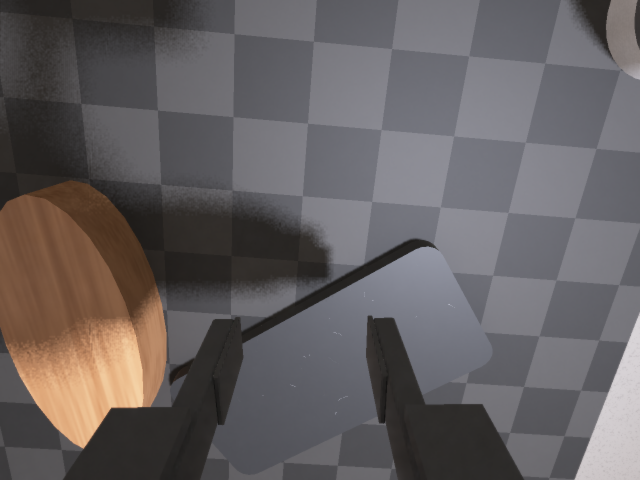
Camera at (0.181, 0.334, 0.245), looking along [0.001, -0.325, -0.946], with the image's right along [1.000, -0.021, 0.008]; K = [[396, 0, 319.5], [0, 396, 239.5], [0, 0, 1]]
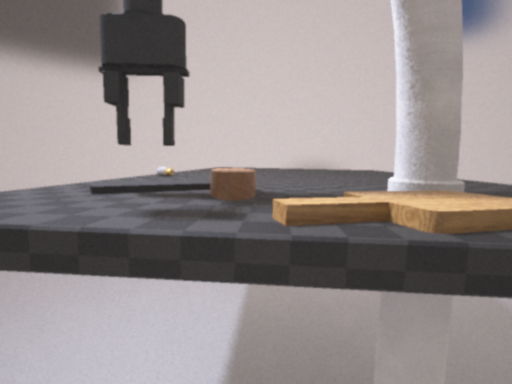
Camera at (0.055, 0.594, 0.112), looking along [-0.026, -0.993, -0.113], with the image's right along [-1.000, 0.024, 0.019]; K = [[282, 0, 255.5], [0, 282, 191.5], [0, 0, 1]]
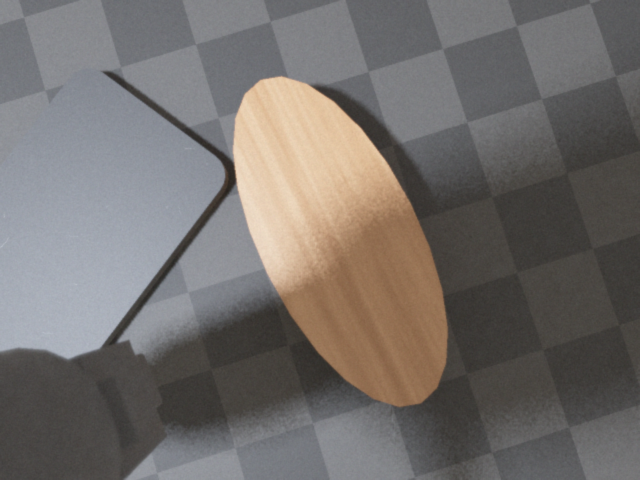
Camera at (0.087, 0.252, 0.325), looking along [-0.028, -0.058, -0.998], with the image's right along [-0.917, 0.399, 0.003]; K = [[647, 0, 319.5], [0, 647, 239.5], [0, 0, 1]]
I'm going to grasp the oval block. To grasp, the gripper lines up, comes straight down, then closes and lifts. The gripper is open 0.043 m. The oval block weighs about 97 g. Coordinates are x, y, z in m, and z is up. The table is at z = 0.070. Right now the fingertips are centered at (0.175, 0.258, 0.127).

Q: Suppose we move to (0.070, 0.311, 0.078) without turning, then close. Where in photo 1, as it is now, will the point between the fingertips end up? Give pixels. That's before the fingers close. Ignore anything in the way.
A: (53, 169)

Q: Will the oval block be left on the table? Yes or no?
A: Yes
